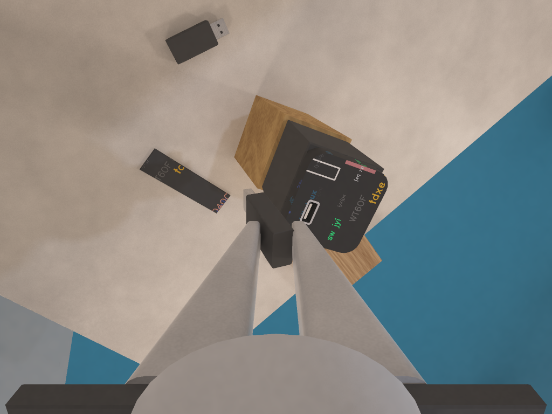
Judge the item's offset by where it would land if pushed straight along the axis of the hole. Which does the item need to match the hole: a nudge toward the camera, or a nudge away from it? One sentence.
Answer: It needs a nudge away from the camera.
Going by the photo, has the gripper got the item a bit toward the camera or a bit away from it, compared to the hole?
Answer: A bit toward the camera, 23.9 mm.
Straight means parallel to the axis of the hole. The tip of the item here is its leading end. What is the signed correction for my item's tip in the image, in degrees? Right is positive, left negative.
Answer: 11°
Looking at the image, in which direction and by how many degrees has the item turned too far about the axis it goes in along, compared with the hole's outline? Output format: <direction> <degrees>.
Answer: counterclockwise 21
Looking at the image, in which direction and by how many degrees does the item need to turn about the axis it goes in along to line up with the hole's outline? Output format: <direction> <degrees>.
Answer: clockwise 21
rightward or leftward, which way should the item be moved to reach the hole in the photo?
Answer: rightward
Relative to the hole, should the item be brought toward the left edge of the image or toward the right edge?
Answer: It should be brought toward the right edge.
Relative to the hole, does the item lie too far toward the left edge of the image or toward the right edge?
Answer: It lies too far toward the left edge.
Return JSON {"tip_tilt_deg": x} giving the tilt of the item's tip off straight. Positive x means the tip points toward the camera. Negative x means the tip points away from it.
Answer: {"tip_tilt_deg": 11}
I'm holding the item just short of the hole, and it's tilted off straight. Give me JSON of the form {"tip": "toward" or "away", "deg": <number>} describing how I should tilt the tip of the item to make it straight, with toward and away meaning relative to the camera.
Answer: {"tip": "away", "deg": 11}
